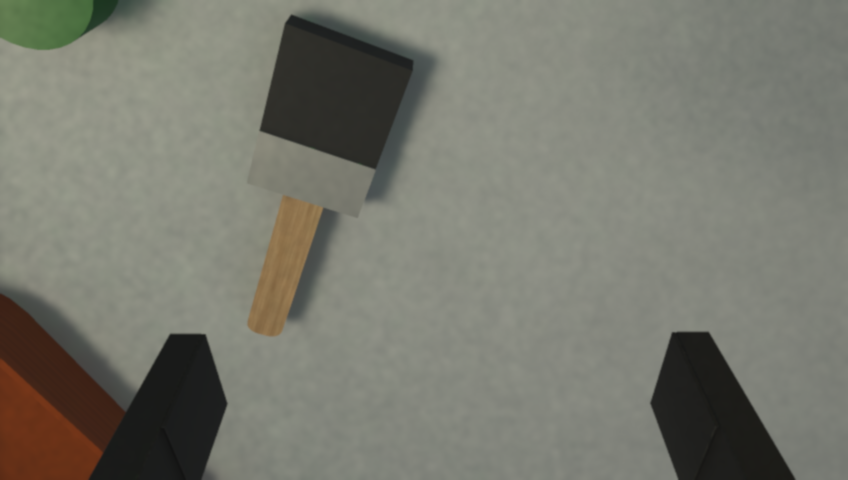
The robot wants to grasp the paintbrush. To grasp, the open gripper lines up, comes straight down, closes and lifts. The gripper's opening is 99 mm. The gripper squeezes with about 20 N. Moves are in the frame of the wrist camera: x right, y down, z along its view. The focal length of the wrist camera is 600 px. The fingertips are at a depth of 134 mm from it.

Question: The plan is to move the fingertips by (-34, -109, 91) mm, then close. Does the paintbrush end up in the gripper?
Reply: No.

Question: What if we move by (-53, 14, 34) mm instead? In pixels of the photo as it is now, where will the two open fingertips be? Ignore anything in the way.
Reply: (71, 395) and (421, 394)

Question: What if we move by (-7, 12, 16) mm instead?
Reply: (211, 403) and (606, 402)

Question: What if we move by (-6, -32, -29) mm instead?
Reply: (126, 223) and (689, 218)

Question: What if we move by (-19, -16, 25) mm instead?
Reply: (177, 290) and (550, 288)

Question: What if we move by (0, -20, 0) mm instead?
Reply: (217, 281) and (660, 279)

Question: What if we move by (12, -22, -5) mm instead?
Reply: (265, 273) and (724, 270)
